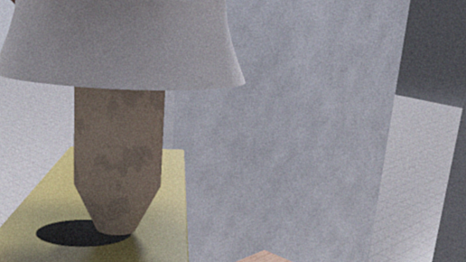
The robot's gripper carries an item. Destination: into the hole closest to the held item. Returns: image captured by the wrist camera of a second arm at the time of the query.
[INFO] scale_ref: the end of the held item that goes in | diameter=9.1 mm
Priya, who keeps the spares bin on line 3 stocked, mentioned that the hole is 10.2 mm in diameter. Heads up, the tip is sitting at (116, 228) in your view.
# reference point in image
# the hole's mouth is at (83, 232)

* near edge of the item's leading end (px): (116, 234)
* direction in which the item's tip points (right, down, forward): [-0.05, 0.95, 0.30]
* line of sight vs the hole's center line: 73 degrees
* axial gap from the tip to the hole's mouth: 0 mm
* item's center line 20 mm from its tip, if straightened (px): (117, 34)
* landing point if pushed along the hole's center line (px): (116, 232)
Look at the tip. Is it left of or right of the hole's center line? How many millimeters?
right, 3 mm
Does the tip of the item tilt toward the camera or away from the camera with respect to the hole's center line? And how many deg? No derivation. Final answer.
away, 1 degree
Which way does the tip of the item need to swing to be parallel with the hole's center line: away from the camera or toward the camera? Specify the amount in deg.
toward, 1 degree
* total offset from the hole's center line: 3 mm
